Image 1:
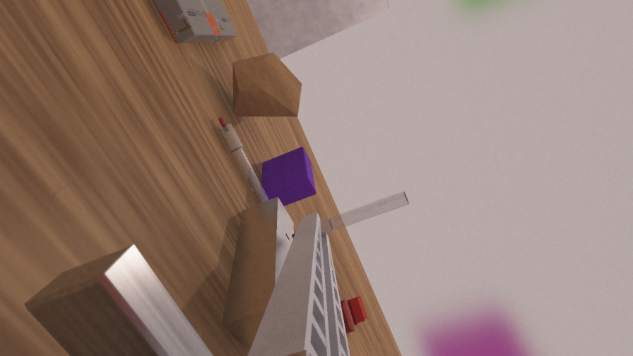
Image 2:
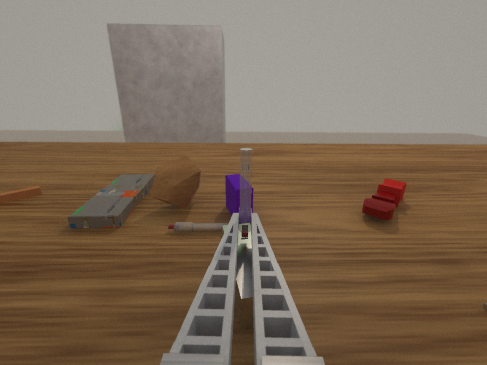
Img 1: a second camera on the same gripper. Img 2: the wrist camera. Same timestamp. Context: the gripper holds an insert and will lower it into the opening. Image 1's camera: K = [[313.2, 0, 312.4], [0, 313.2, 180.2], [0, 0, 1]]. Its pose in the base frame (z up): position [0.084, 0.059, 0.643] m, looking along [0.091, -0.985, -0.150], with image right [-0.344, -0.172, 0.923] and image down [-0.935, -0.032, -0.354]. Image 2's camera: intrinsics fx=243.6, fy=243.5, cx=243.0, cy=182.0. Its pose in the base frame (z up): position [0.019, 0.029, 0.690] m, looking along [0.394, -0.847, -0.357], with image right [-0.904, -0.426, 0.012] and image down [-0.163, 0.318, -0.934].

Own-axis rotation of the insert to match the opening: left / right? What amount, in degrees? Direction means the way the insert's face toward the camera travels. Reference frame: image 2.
Hard to tell from this view: probably between 8° left and 50° right. I'd look again from closer, or from another side.
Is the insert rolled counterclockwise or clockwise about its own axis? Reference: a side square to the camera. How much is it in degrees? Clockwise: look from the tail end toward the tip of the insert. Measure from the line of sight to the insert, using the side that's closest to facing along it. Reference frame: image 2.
Can't tell exactly from this view: probably between 12° clockwise and 59° counterclockwise. A closer look or another angle would help.
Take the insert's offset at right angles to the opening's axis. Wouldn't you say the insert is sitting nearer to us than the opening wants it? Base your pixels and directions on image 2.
Yes
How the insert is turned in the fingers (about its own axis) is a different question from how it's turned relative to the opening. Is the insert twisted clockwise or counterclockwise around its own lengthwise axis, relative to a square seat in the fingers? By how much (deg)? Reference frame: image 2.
Can't tell exactly from this view: somewhere between 43° clockwise and 15° counterclockwise. A closer look or another angle would help.
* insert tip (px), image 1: (293, 238)
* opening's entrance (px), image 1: (287, 236)
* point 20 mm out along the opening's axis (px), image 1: (324, 223)
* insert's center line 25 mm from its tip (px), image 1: (340, 221)
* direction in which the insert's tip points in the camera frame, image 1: [-0.92, 0.35, 0.15]
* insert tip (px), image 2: (244, 236)
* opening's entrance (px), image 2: (244, 238)
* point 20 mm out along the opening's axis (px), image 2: (245, 211)
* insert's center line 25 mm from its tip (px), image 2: (245, 201)
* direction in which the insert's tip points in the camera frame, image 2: [-0.01, 0.93, 0.36]
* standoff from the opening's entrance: 3.2 mm
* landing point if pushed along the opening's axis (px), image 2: (244, 241)
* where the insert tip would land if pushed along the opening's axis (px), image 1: (287, 240)
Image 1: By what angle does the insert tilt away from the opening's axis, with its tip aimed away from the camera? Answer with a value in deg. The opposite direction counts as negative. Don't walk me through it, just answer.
0
